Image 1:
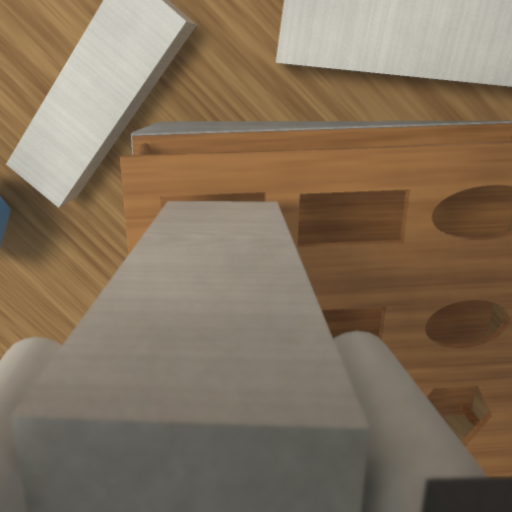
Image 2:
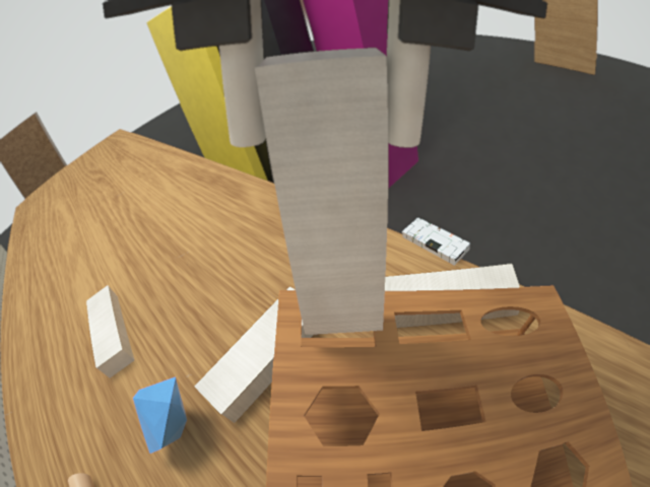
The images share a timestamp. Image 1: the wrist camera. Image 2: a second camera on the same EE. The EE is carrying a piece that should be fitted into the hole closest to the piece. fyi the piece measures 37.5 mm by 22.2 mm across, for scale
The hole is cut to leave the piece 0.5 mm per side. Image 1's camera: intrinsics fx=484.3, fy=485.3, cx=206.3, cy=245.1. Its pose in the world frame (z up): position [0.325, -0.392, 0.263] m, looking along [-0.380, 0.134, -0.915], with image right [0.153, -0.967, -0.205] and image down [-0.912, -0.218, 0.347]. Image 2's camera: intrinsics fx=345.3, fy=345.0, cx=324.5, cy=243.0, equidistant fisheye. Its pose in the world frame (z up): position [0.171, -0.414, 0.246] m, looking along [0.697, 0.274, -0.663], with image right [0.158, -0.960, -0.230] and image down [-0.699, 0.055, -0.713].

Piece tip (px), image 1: [222, 232]
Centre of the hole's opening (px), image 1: [214, 224]
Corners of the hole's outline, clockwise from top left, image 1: [160, 196], [266, 192], [264, 251], [164, 256]
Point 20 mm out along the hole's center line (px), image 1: [218, 243]
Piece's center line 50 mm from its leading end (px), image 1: [215, 283]
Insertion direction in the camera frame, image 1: [-0.06, -0.35, 0.94]
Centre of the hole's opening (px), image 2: [337, 328]
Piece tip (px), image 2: [343, 315]
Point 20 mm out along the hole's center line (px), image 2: [340, 305]
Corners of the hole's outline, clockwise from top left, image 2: [301, 310], [371, 310], [376, 346], [300, 347]
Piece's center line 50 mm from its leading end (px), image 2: [336, 235]
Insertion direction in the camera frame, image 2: [-0.04, 0.74, 0.68]
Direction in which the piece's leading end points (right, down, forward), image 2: [0.09, 0.78, 0.62]
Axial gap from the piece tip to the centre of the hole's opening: 11.4 mm
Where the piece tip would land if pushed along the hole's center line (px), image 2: [341, 327]
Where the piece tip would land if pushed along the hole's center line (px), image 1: [219, 222]
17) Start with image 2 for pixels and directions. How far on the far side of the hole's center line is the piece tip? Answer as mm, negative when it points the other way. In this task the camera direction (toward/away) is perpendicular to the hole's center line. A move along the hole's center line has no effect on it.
0.9
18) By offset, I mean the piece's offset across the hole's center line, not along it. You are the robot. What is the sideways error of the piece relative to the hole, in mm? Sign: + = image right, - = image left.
+1.8 mm
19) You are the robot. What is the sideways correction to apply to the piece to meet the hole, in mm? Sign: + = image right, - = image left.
-1.8 mm
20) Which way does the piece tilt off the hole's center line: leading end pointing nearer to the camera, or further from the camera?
Nearer
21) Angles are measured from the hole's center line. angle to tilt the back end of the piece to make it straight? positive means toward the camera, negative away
+3°
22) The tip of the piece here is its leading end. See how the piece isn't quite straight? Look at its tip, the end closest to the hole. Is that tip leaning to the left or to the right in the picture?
Right
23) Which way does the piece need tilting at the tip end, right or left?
Left
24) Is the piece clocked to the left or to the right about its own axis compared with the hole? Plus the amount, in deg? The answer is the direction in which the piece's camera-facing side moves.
Left, 1°
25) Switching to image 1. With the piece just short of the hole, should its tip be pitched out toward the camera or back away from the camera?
Out toward the camera
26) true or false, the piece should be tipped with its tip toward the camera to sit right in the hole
true
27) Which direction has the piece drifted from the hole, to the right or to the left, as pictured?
It has drifted to the right.
